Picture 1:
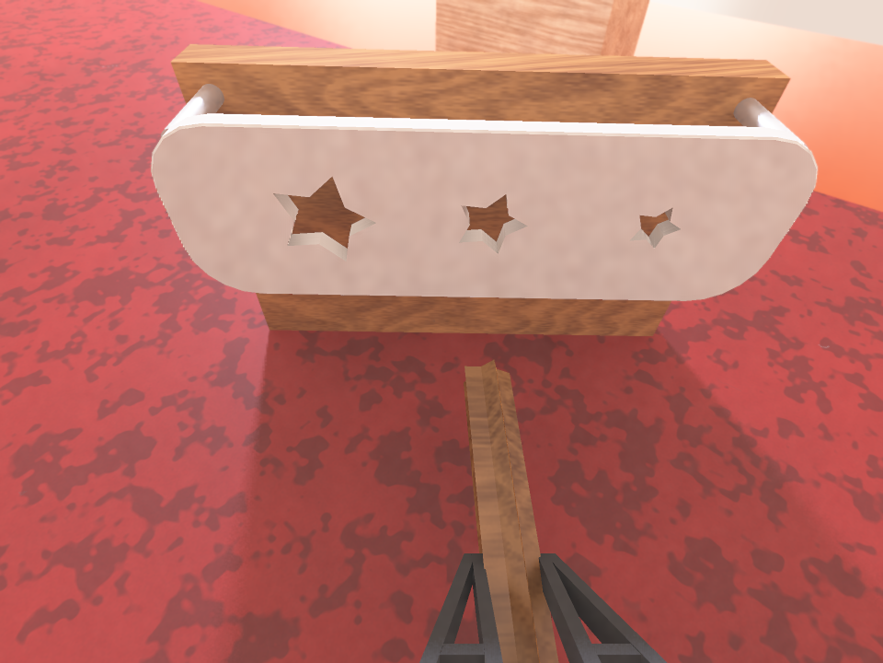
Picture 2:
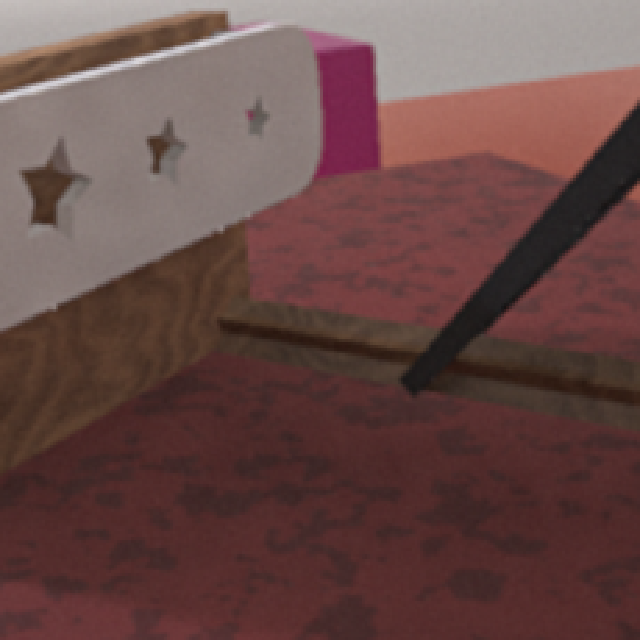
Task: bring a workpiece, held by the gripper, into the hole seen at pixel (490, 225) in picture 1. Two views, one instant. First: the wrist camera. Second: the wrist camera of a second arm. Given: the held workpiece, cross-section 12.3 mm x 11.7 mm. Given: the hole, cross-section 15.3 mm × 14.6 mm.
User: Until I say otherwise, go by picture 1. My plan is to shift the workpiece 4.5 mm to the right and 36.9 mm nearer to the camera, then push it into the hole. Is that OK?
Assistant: No. Tilt the workpiece's back end 2 degrees to the left and 3 degrees nearer to the camera, pivoting on its tip. Then make that move, and slide it straight in.
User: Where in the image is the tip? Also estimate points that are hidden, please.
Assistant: x=484, y=374
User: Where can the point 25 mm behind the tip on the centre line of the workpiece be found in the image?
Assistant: x=496, y=467
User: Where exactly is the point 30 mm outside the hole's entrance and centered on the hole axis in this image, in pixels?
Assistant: x=502, y=328
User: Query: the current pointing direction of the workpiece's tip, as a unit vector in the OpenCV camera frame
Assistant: [-0.05, -0.77, 0.64]
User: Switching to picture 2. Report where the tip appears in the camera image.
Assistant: x=229, y=325
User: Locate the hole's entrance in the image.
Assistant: x=166, y=153
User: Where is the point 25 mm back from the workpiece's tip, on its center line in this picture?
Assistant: x=336, y=344
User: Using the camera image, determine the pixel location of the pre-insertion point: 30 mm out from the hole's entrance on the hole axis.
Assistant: x=287, y=161
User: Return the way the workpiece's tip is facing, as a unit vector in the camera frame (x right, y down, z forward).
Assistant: [-0.83, -0.07, 0.55]
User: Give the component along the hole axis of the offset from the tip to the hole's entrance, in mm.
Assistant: 11.7
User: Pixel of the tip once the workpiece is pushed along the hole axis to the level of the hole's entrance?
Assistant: x=185, y=319
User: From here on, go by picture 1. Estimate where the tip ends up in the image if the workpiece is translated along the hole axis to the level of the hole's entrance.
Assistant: x=481, y=339
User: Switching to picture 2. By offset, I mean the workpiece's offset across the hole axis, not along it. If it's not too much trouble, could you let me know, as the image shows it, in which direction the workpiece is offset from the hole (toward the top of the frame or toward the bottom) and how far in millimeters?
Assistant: Toward the bottom of the frame, 34.7 mm
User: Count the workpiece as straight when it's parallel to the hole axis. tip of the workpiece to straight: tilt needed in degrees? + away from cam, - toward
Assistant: +3°
